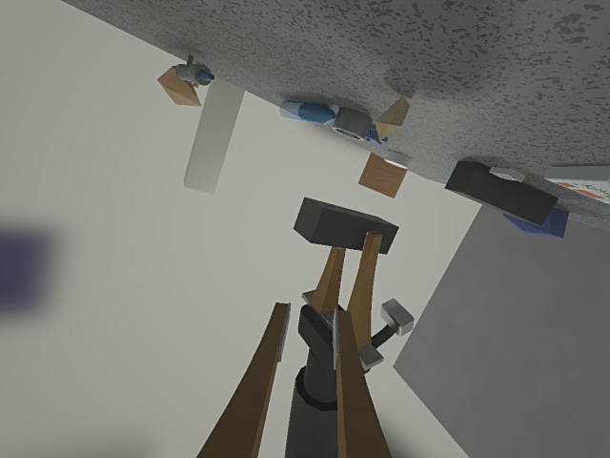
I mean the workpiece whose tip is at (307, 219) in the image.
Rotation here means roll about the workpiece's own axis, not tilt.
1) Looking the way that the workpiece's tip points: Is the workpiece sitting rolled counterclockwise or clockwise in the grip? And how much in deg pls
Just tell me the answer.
Clockwise, 0.9 deg
